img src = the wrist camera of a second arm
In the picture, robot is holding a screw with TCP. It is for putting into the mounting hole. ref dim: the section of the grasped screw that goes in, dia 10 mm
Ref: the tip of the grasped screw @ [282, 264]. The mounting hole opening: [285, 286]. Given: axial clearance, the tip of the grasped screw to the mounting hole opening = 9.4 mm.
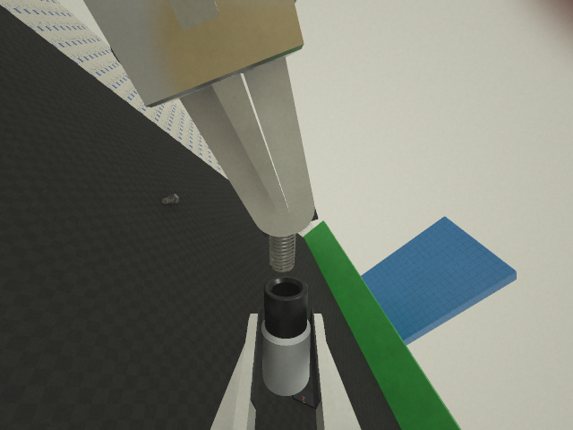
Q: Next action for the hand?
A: Tilt the screw's rear end 16° away from the viewer, pivoting on its tip. Shift the screw 1.5 mm to the right and 0.9 mm toward the viewer. Then guide it straight in.
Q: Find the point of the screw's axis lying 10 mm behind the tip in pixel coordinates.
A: [282, 244]
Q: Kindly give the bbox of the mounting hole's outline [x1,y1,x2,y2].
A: [271, 279, 299, 294]
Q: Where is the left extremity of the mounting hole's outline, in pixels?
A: [271, 286]
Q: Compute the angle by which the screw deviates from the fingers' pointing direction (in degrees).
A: 20
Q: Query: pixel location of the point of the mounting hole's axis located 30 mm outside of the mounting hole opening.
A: [285, 214]
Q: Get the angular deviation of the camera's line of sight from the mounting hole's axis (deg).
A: 59
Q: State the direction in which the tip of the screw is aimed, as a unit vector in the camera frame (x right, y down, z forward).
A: [-0.02, 0.86, 0.51]
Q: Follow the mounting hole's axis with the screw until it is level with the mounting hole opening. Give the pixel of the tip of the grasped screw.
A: [282, 285]
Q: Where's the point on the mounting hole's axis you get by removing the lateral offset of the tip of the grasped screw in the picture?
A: [285, 265]
